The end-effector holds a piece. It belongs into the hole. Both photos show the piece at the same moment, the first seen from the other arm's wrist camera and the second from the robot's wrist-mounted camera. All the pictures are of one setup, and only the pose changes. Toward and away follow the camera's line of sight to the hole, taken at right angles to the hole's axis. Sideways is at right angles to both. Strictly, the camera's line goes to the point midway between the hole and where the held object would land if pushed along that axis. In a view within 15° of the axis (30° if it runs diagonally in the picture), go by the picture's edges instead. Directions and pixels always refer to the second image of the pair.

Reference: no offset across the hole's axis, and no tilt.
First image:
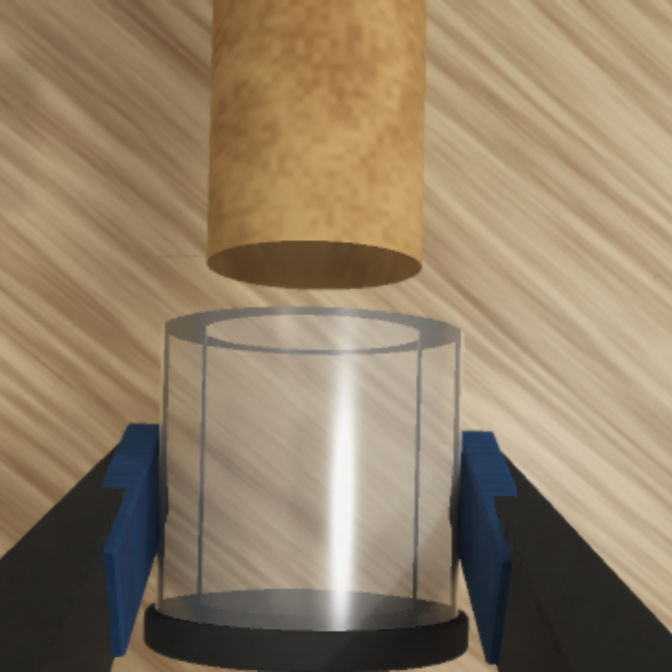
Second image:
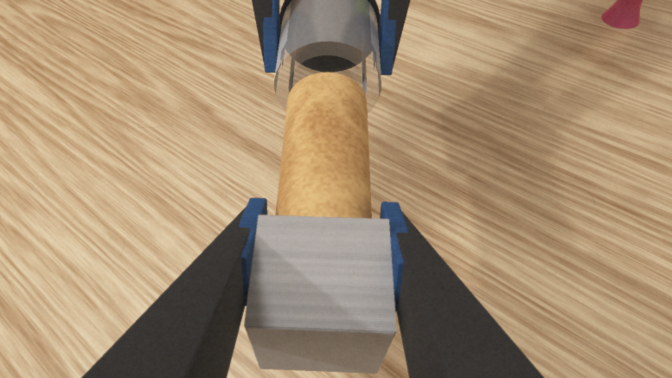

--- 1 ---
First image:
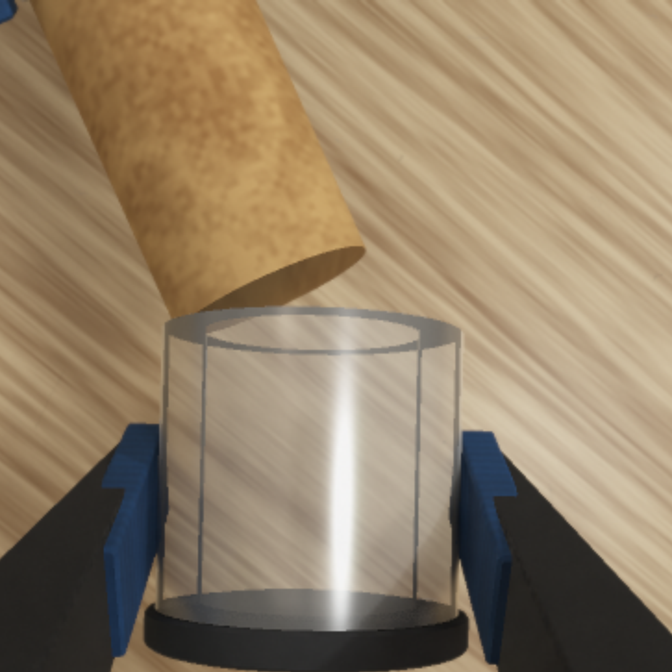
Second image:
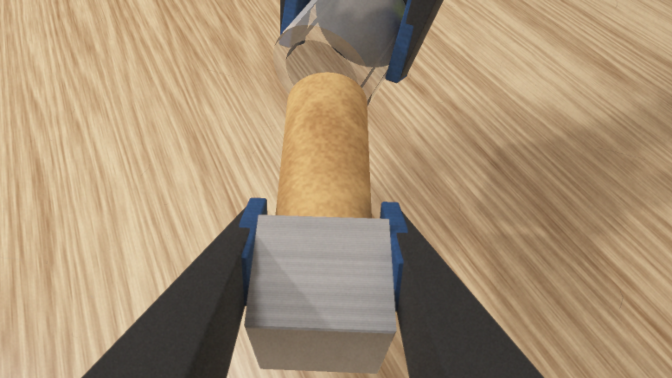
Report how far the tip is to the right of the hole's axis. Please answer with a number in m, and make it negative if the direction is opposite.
0.0084
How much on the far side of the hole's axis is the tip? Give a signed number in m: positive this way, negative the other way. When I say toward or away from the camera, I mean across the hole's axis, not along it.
0.0028
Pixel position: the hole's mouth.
[321, 76]
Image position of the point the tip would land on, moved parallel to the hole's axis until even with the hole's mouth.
[334, 94]
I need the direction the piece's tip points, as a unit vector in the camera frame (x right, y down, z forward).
[0.04, -0.83, 0.56]

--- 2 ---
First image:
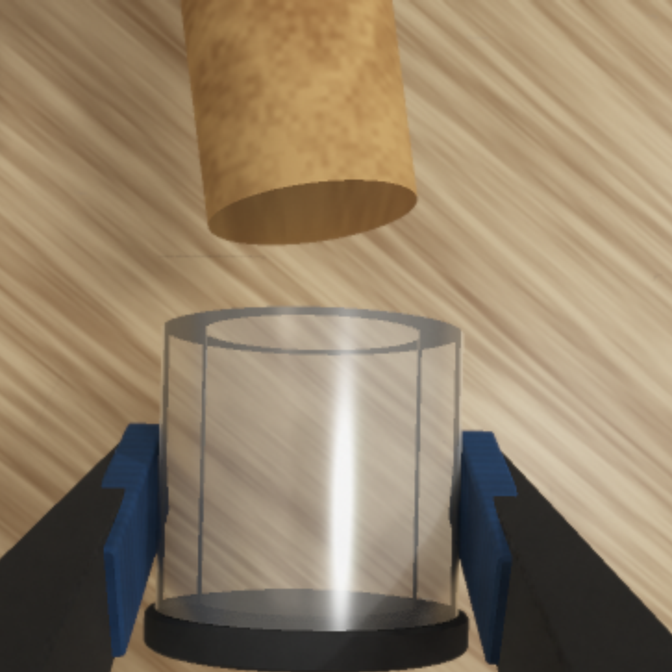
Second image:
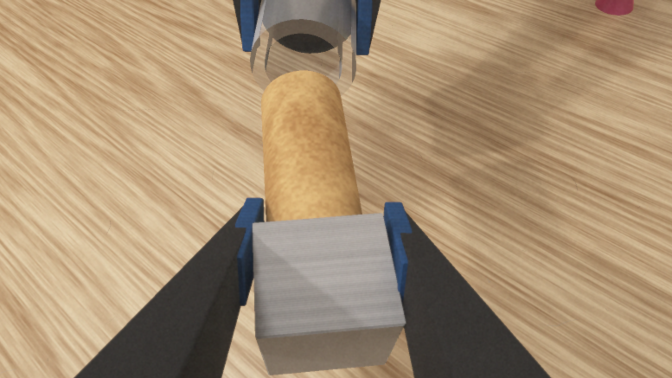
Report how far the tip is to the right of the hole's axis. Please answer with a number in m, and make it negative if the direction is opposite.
0.0006
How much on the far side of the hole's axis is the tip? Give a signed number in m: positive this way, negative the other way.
0.0024
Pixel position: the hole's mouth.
[303, 67]
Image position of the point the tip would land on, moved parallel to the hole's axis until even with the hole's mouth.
[304, 72]
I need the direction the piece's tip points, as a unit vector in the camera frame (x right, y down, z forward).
[-0.09, -0.84, 0.54]
